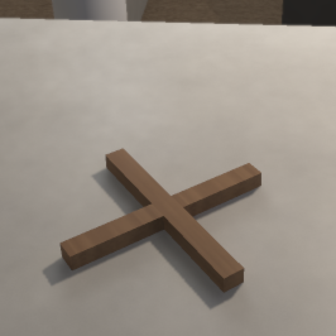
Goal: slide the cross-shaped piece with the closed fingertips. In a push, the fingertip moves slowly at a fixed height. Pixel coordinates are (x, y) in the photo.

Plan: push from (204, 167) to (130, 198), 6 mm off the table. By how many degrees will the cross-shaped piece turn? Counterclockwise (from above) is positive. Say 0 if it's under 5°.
21
